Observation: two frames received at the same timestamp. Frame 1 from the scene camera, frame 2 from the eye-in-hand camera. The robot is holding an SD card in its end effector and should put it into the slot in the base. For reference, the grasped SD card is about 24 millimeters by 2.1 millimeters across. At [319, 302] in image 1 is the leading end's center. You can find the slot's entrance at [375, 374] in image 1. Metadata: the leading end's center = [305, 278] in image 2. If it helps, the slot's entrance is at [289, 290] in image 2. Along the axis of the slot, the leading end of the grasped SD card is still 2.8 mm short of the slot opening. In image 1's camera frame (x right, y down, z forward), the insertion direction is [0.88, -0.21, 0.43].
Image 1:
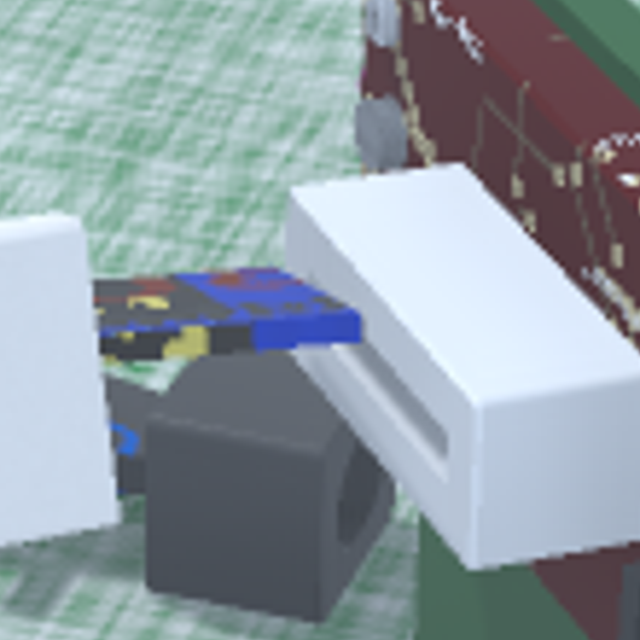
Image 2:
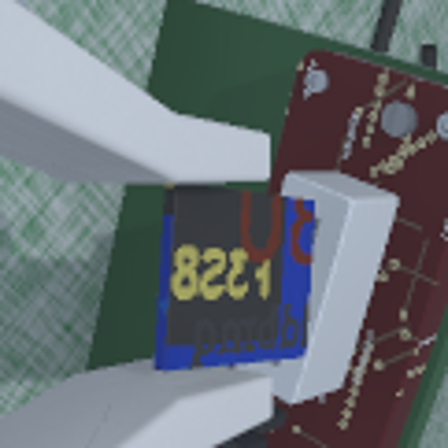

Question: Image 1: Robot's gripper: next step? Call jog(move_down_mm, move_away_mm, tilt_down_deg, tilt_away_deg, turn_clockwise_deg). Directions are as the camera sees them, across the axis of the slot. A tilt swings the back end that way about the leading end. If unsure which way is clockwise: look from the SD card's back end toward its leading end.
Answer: jog(5.7, -1.5, 4, -6, 19)
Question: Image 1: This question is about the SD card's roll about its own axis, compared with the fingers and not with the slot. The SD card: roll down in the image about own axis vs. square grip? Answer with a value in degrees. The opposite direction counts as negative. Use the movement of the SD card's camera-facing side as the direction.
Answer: 0
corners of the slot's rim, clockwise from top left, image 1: [308, 270], [447, 433], [445, 483], [307, 319]
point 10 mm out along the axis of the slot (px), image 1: [245, 395]
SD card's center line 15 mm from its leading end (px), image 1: [113, 320]
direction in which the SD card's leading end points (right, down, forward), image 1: [0.93, -0.14, 0.35]
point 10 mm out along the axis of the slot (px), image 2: [249, 298]
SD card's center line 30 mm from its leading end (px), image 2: [175, 276]
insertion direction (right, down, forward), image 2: [0.71, -0.01, 0.70]
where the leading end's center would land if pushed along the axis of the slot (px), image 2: [316, 276]
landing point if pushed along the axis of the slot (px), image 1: [354, 297]
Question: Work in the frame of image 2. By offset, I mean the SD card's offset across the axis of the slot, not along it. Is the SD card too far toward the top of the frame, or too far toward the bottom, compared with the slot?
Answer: Too far toward the top
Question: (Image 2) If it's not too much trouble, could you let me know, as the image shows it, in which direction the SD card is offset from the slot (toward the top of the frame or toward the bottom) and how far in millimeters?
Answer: Toward the top of the frame, 1 mm
